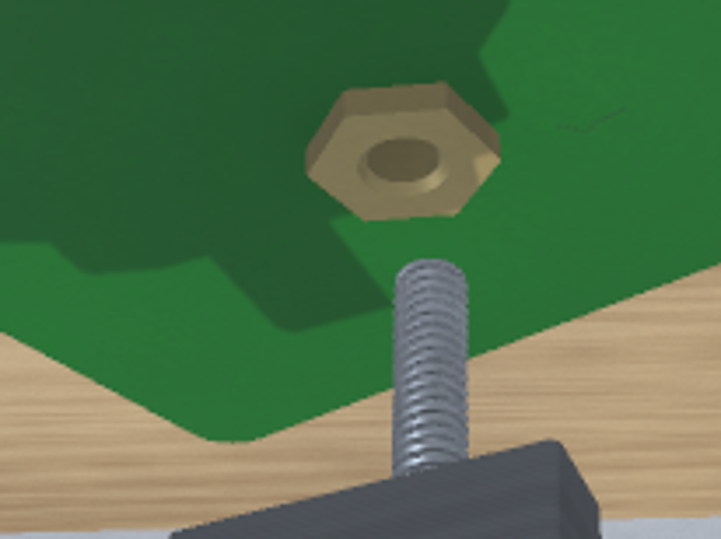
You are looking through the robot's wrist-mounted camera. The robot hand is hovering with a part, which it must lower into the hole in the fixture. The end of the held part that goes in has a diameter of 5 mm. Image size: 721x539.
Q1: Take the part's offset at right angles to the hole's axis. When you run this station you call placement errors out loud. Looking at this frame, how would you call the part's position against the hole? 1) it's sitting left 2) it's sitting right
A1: 2
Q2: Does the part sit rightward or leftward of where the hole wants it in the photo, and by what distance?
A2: Rightward, 1.5 mm
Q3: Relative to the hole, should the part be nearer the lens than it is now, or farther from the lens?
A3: Farther
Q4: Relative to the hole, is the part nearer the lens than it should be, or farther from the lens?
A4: Nearer
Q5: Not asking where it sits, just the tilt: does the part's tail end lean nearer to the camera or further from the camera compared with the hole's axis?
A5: nearer
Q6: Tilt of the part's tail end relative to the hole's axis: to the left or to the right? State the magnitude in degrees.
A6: 3° left
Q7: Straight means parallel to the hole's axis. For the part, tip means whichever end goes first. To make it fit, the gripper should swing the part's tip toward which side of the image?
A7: Left
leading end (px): (431,281)
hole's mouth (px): (403,167)
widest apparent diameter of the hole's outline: 73 px
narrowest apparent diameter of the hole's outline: 46 px
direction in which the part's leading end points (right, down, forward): [-0.01, -0.84, 0.54]
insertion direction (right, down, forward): [-0.06, -0.92, 0.40]
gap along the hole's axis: 11.3 mm
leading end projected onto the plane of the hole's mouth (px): (423,145)
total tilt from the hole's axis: 9°
